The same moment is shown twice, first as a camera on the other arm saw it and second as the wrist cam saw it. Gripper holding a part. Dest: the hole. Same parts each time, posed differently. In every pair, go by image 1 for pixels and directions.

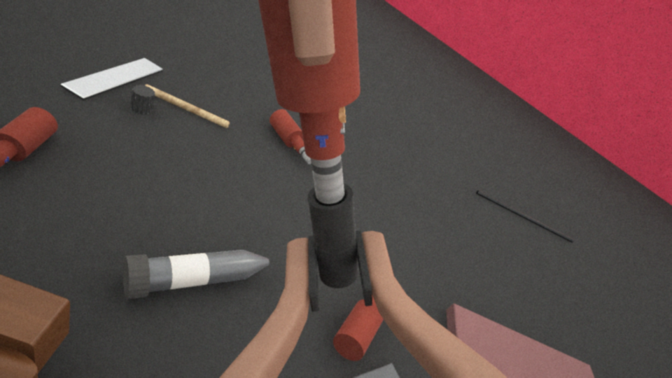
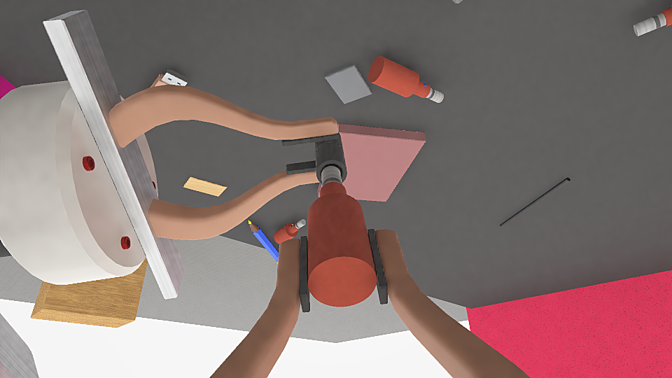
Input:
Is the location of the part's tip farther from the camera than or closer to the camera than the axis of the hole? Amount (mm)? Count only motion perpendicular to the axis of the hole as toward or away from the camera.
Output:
0.3 mm closer
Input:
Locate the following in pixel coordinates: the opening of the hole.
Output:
(330, 194)
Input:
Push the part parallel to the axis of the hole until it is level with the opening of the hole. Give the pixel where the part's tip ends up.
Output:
(330, 195)
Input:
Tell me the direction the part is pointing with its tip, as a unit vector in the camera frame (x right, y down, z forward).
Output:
[0.09, 0.79, 0.61]

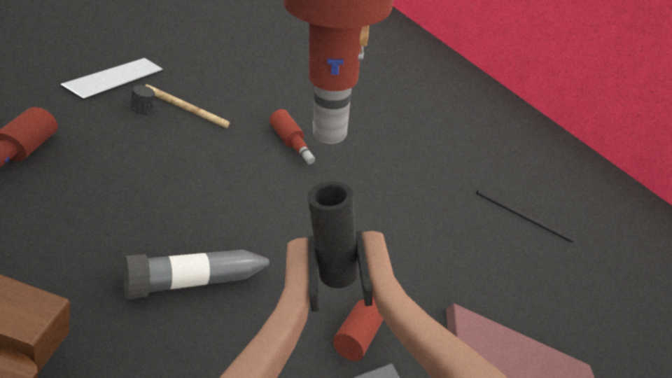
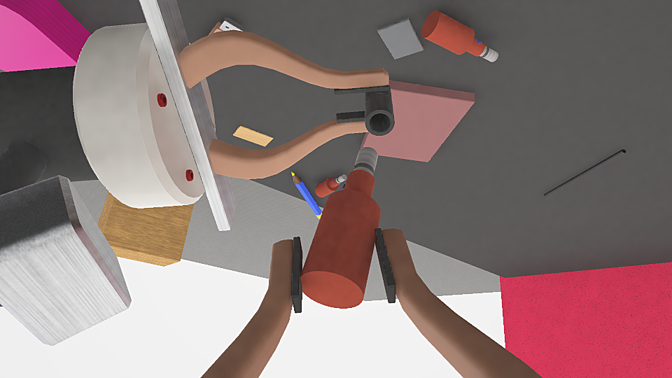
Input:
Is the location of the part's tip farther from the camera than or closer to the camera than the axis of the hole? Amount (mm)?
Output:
4.6 mm closer
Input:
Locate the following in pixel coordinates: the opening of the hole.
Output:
(330, 194)
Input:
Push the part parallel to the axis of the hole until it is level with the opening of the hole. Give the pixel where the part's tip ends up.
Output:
(337, 206)
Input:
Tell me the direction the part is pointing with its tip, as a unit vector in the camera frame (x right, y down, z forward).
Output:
[-0.05, 0.67, 0.74]

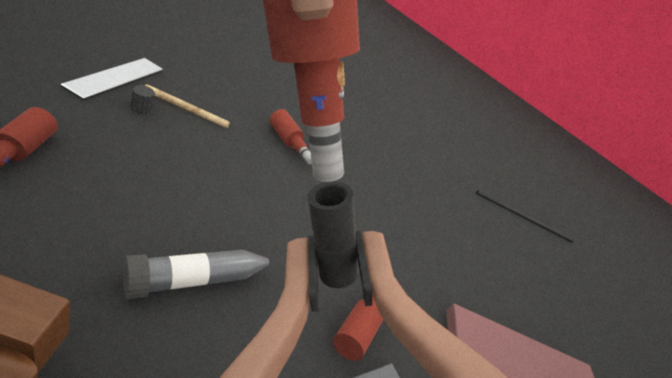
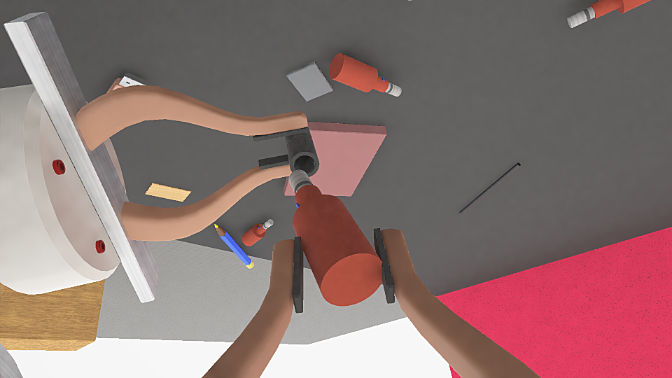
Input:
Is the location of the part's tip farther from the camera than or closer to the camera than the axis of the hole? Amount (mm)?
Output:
3.5 mm closer
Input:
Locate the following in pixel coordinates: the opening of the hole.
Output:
(330, 194)
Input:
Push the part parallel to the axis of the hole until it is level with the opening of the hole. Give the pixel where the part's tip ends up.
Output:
(331, 203)
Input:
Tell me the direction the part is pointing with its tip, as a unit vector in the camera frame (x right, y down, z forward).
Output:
[0.09, 0.88, 0.47]

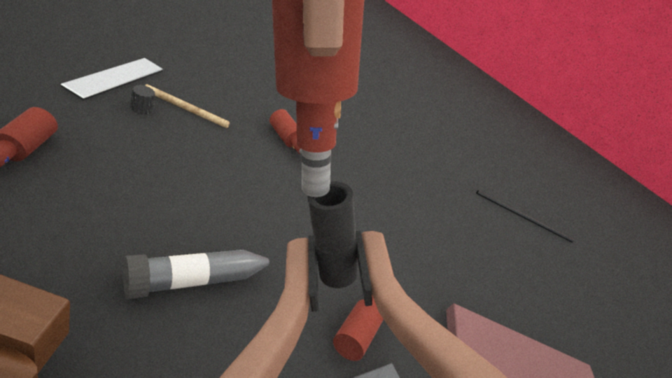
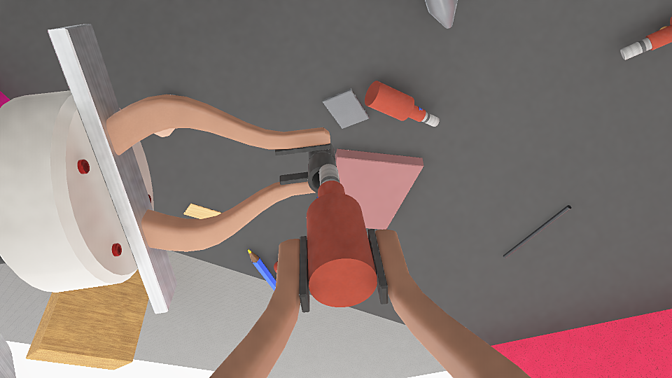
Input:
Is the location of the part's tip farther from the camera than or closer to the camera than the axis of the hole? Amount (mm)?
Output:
2.4 mm farther
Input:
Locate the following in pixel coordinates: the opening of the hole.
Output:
(330, 194)
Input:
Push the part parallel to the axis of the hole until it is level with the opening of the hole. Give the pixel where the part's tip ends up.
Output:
(315, 190)
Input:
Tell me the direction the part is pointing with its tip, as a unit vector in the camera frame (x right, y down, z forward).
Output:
[-0.03, 0.81, 0.59]

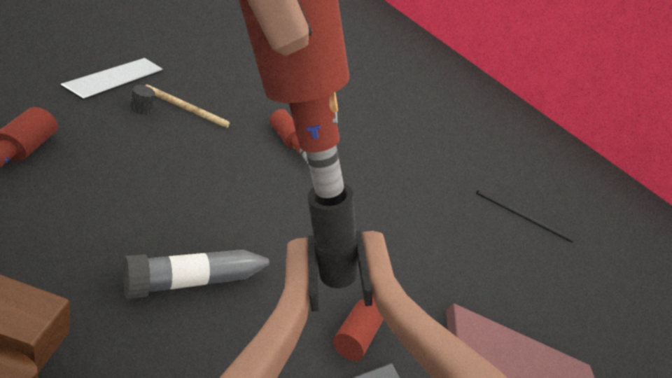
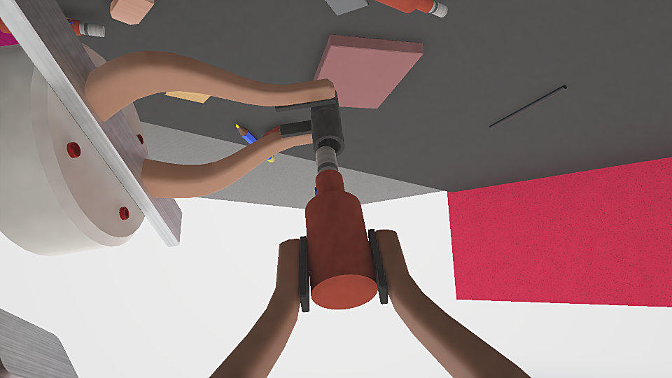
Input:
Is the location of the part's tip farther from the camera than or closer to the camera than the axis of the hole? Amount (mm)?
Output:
1.5 mm closer
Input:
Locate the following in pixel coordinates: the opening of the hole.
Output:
(330, 194)
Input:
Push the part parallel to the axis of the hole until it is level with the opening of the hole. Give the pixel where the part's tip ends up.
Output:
(330, 198)
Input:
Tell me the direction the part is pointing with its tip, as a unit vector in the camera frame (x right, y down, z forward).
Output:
[0.17, 0.79, 0.58]

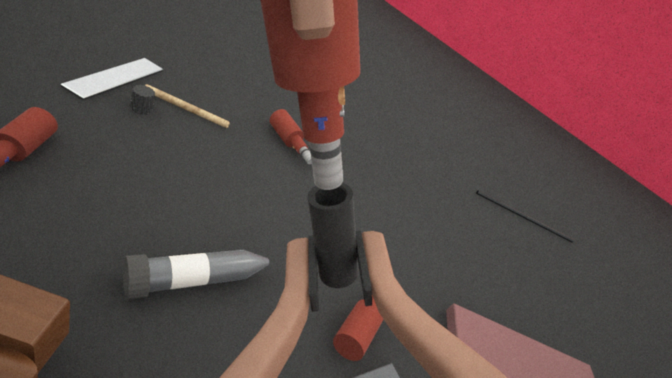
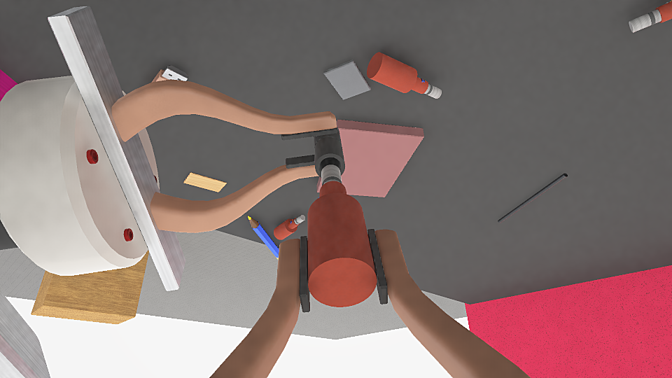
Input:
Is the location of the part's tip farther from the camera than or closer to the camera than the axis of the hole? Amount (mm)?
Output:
0.0 mm
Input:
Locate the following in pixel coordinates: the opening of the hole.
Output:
(330, 194)
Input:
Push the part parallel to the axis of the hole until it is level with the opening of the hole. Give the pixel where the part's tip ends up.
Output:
(330, 194)
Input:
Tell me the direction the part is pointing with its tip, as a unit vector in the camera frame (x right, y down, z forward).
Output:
[0.08, 0.79, 0.61]
